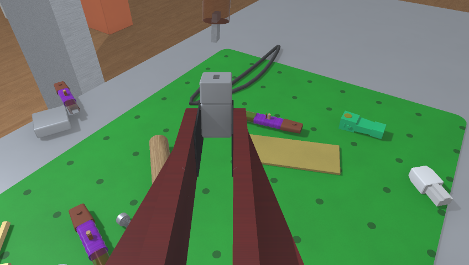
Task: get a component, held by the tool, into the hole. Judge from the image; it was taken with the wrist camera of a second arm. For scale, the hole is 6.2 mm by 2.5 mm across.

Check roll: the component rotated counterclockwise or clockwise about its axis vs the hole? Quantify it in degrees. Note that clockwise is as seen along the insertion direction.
Hard to tell from this view: somewhere between 32.0 deg clockwise and 0.0 deg. A closer look or another angle would help.
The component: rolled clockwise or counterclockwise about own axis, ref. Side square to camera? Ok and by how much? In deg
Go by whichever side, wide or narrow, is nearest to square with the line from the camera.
Unclear from this view: somewhere between 38.0 deg clockwise and 7.0 deg clockwise. I'd look again from closer, or from another side.
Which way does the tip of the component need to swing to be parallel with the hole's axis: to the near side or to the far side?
near side
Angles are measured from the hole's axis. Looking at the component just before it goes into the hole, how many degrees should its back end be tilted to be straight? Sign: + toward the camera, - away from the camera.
-7.1°
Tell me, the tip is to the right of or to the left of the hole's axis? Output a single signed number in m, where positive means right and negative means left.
-0.0001
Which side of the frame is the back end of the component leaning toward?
Right
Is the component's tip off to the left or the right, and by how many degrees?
The left, 3.0°
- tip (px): [215, 40]
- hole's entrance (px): [216, 76]
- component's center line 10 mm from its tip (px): [216, 13]
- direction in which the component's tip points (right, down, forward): [-0.06, 0.85, 0.52]
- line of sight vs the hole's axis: 75.0 deg
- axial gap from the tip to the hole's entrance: 0.0145 m
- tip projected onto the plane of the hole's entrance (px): [216, 76]
